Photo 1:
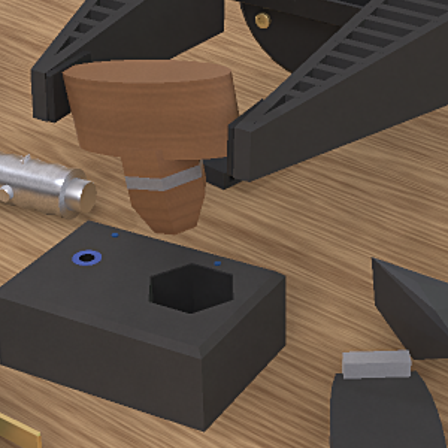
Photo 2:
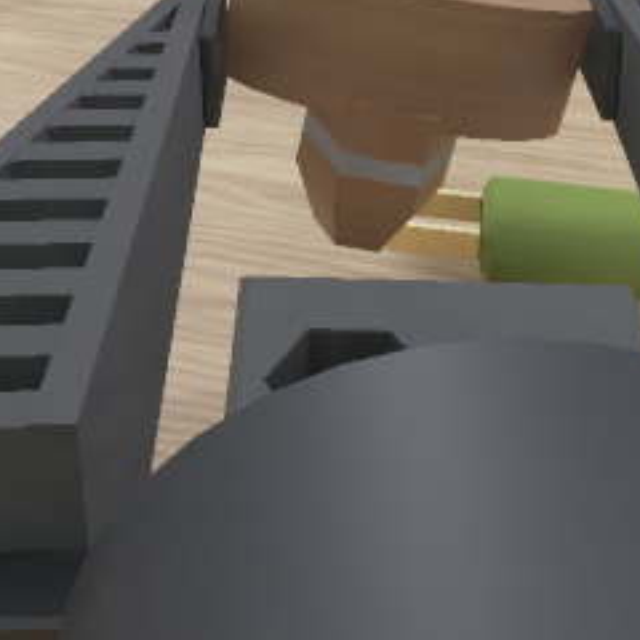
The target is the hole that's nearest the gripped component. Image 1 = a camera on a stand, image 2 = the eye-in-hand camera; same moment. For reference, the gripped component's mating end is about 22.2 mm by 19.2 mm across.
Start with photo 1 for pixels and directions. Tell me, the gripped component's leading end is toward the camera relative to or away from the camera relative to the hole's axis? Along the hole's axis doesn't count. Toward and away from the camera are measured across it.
Toward
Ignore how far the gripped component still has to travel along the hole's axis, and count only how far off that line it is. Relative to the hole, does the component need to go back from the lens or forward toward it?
Back from the lens, 5.4 mm.
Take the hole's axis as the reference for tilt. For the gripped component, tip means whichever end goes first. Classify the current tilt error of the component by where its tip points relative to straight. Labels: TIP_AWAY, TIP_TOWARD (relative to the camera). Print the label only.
TIP_TOWARD
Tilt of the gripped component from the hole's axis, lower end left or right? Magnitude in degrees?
8° right
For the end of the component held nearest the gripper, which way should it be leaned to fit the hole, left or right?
right
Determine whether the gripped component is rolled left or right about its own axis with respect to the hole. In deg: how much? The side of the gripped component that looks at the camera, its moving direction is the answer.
0°
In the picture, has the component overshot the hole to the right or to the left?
It has overshot to the left.
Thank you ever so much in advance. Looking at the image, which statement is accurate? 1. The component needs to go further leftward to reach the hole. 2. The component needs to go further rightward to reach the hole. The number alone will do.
2
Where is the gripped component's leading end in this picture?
[176, 225]
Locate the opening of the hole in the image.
[191, 287]
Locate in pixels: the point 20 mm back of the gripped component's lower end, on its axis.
[161, 154]
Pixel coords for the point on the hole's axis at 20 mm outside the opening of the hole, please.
[188, 224]
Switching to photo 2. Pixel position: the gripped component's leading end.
[355, 225]
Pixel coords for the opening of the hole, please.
[351, 381]
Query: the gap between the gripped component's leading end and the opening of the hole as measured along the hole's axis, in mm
23.0
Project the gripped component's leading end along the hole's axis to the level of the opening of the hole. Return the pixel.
[349, 351]
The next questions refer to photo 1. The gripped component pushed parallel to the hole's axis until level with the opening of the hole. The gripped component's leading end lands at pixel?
[179, 298]
